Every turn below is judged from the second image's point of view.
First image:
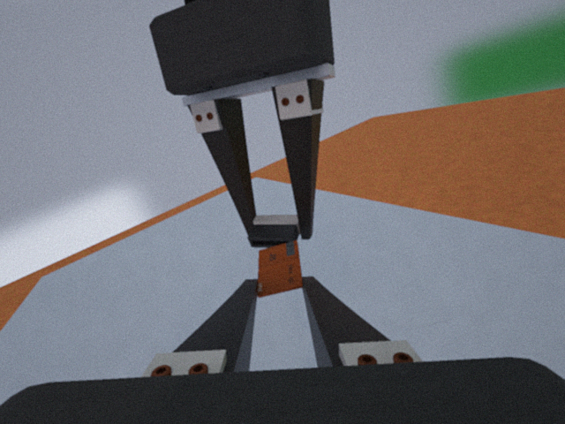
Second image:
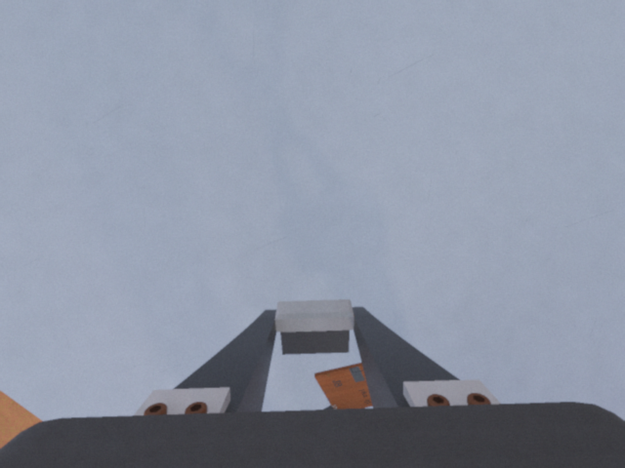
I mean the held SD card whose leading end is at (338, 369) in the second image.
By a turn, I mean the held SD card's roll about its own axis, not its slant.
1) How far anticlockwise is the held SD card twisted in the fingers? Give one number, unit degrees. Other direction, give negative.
-17
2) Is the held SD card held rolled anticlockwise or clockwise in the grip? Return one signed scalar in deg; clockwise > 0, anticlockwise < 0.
17
